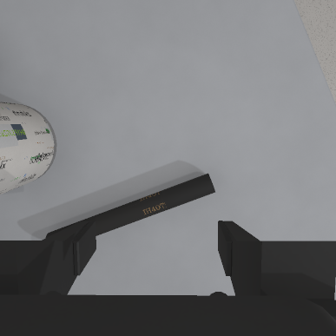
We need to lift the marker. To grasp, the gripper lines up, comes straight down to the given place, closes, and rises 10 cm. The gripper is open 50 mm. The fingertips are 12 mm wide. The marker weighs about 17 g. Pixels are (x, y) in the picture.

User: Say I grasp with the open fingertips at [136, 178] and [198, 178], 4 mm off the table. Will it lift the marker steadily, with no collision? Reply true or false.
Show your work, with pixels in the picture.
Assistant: Way in: a finger hits the marker at [201, 189].
Answer: false
